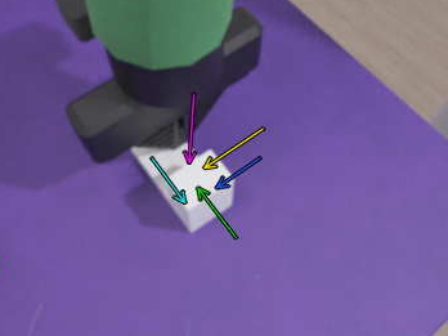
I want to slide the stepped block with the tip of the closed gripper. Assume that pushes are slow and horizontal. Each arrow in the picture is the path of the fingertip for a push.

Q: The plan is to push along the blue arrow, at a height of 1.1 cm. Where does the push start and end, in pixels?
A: From [259, 158] to [217, 187]

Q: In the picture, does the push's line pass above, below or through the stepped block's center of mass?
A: Below it

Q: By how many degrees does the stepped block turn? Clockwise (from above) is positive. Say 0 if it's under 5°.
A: 29
